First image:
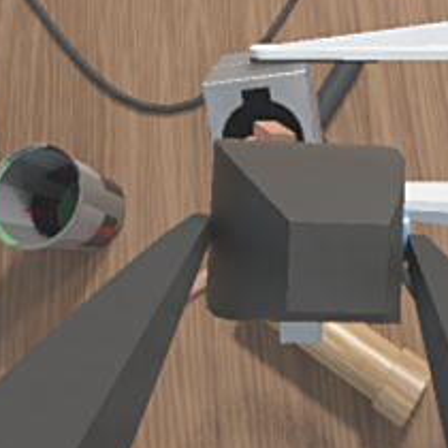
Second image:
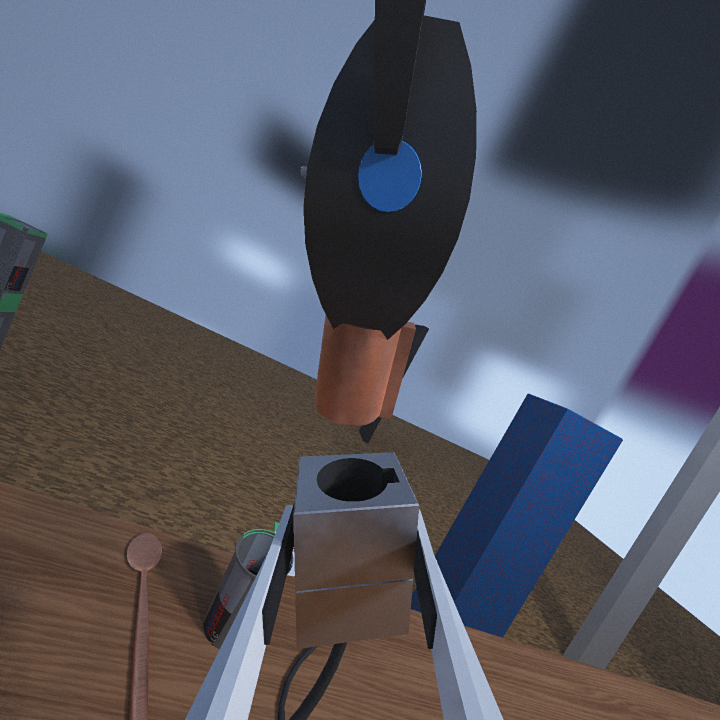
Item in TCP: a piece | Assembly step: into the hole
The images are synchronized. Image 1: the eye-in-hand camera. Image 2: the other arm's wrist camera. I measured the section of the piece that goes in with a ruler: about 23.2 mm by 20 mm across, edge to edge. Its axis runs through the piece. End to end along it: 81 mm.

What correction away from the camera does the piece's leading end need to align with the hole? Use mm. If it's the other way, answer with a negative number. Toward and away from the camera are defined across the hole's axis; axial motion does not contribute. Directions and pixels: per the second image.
1.5
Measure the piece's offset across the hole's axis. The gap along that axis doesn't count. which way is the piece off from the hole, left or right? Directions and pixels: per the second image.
left
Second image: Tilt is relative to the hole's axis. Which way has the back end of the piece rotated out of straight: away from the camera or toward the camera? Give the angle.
Toward the camera, 12°
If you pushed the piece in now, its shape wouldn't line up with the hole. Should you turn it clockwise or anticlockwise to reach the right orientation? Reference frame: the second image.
Turn it anticlockwise.
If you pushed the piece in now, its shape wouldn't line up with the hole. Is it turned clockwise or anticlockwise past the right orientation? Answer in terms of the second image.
It's turned clockwise past it.
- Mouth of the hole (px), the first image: [262, 140]
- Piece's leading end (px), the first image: [261, 176]
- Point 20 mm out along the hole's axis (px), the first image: [257, 162]
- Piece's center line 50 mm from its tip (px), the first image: [298, 220]
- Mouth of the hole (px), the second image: [352, 477]
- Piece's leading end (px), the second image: [347, 405]
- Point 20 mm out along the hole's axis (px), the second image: [353, 419]
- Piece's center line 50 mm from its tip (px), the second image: [382, 224]
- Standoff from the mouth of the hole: 25.1 mm
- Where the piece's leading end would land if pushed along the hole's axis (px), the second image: [346, 480]
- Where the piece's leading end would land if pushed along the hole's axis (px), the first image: [268, 147]
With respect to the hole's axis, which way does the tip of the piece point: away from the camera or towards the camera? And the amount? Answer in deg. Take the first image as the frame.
Away, 11 deg
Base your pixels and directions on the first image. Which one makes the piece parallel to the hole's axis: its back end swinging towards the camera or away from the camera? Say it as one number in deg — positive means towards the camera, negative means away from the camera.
-11
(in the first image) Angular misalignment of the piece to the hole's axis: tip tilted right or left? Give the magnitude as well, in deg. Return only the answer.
Left, 9 deg
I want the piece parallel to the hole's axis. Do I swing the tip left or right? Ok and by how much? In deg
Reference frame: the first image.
Right, 9 deg
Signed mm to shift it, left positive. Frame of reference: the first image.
2.0 mm
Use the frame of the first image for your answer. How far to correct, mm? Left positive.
2.0 mm
